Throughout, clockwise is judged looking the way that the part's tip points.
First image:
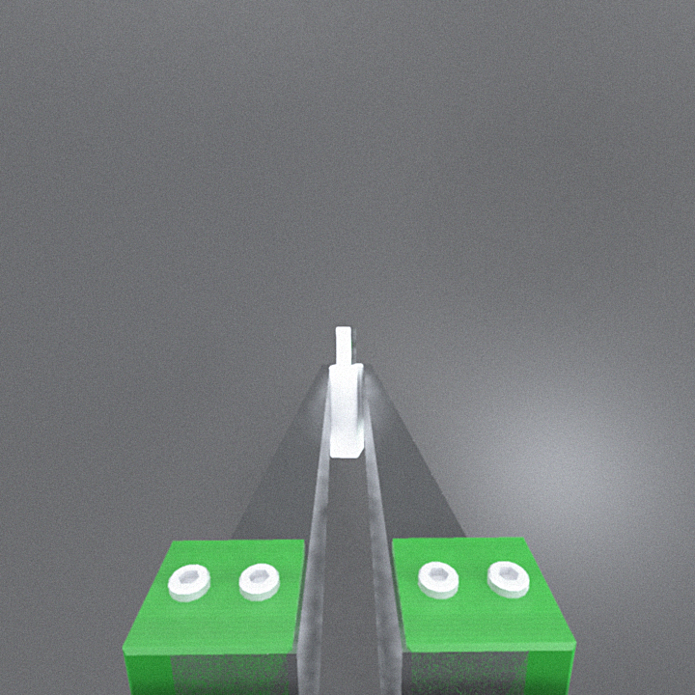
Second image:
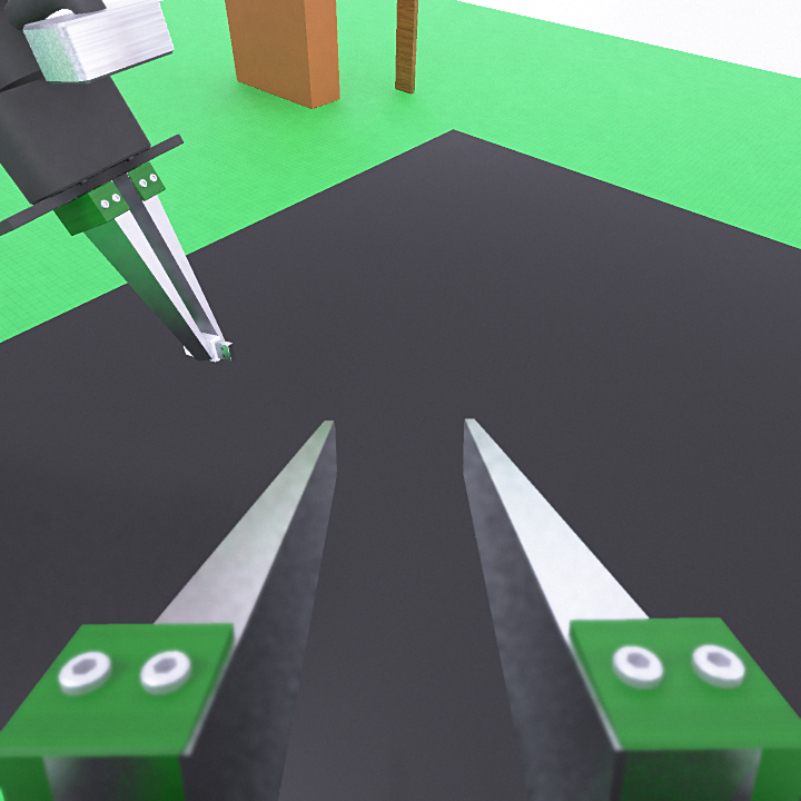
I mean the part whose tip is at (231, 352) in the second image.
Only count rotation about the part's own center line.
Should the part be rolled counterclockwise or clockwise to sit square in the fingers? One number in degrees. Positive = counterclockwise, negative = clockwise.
-9
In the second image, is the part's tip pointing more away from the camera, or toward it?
toward
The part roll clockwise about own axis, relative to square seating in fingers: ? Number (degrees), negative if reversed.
-9
